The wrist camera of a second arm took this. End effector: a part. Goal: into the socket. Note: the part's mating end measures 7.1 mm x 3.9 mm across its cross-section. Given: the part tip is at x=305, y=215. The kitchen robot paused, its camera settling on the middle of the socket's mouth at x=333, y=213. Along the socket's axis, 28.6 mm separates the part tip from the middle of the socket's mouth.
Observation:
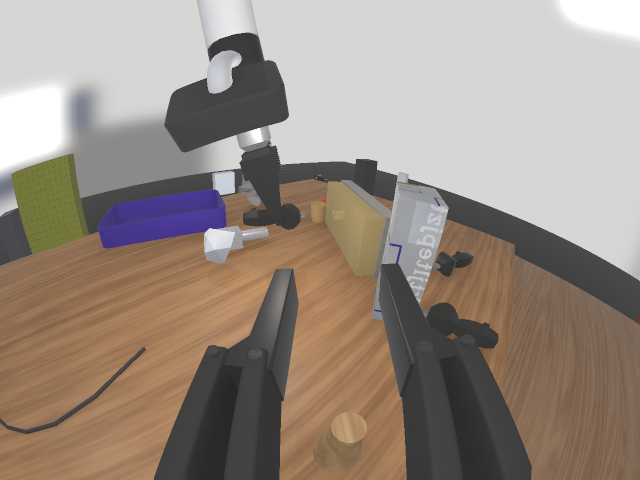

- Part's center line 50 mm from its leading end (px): x=256, y=218
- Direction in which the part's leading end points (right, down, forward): [0.97, -0.06, 0.23]
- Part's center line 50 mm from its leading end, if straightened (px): x=256, y=216
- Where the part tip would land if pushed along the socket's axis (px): x=332, y=215
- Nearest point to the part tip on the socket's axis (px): x=306, y=213

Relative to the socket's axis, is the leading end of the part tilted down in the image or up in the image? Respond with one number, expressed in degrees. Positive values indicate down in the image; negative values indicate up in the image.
-2

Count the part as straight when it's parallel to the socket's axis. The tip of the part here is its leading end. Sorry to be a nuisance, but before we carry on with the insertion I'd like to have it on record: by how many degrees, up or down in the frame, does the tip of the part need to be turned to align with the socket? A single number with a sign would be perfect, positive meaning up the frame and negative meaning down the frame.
-2°

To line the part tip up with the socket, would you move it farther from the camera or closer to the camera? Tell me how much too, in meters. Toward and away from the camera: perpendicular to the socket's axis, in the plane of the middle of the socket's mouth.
Can't tell exactly from this view: somewhere between 0.0160 m closer and 0.0010 m farther. I'd look again from closer, or from another side.

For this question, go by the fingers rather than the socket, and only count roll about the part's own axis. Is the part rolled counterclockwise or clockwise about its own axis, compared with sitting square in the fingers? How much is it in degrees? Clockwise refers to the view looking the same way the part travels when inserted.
Can't tell exactly from this view: somewhere between 39° clockwise and 28° counterclockwise. I'd look again from closer, or from another side.

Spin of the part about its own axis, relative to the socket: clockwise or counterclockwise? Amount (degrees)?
Unclear from this view: probably between 53° clockwise and 14° counterclockwise. I'd look again from closer, or from another side.
